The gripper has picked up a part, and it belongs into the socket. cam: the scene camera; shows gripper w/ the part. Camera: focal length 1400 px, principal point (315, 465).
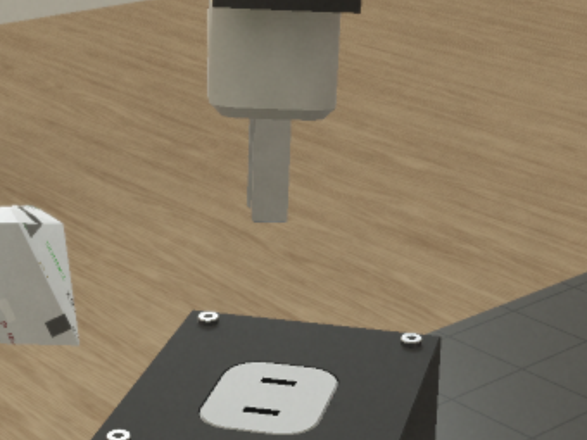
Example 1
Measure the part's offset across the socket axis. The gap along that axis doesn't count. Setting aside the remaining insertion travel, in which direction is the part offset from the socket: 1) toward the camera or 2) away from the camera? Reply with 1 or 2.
2
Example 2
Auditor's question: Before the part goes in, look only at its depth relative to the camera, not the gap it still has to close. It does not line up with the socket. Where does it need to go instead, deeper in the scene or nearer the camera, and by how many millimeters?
Nearer the camera, 1.4 mm
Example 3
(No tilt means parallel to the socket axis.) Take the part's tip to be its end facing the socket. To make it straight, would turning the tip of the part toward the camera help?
No
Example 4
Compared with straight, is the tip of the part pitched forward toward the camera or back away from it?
The tip is pitched forward toward the camera.
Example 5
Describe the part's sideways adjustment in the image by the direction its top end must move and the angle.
Left, 3°
